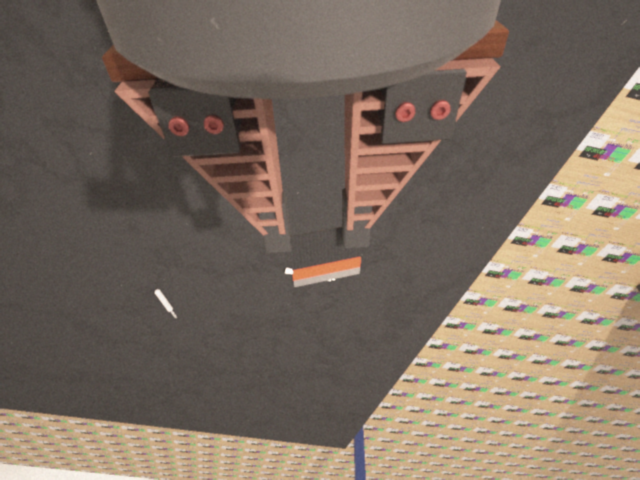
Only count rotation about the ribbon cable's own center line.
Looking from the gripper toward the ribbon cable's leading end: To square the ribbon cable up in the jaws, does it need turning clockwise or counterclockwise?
Clockwise

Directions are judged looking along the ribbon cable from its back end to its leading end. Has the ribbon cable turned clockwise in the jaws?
No

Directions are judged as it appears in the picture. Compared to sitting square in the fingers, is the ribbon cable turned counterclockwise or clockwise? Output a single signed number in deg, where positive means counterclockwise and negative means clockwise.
10.7

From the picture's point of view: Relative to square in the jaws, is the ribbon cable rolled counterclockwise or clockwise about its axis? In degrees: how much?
10.7° counterclockwise
